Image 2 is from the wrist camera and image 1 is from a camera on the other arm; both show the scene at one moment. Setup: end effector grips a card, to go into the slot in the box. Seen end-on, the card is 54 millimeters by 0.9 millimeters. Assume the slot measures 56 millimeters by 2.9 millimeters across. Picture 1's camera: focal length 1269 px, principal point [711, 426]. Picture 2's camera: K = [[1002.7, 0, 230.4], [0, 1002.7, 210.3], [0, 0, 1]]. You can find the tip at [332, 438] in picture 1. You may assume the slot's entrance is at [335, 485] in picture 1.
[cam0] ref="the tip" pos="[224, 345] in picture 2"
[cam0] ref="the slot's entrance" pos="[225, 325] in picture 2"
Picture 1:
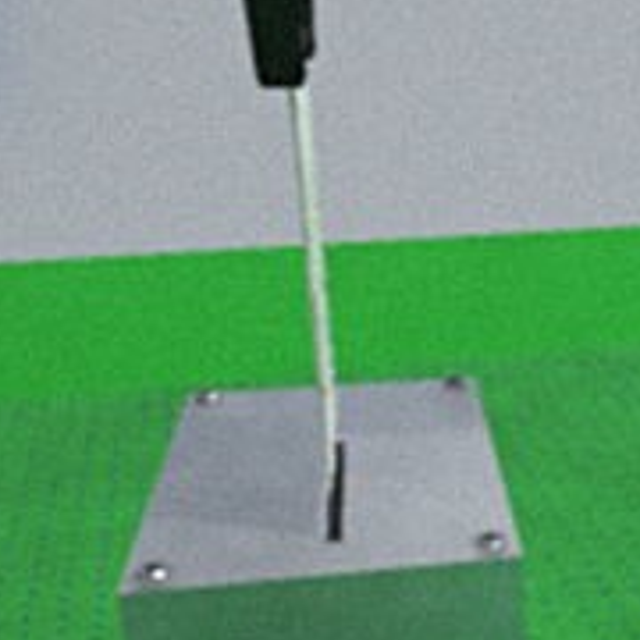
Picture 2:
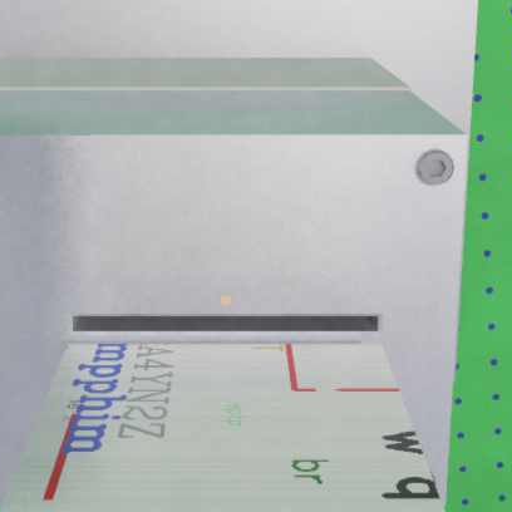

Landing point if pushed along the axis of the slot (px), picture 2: [225, 323]
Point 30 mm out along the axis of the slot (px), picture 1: [323, 352]
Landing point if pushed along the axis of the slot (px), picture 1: [336, 484]
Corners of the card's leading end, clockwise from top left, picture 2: [76, 343], [373, 343], [373, 348], [76, 348]
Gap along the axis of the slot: 10.7 mm
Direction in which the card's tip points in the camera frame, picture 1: [-0.02, 0.93, 0.36]
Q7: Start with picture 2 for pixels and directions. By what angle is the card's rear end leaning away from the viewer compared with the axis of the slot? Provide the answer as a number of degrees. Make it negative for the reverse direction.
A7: 0
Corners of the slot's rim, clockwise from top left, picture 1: [330, 439], [343, 438], [341, 540], [325, 541]
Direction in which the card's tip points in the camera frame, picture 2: [0.00, -0.25, 0.97]
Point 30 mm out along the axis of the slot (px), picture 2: [224, 395]
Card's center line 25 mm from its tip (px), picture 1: [321, 325]
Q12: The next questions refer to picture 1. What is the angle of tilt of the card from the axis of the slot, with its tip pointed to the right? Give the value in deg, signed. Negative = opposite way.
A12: 0
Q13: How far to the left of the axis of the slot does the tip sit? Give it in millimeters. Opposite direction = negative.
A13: -0.3
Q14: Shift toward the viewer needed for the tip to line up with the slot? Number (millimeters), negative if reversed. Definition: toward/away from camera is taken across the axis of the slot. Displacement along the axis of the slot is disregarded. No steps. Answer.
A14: 0.1
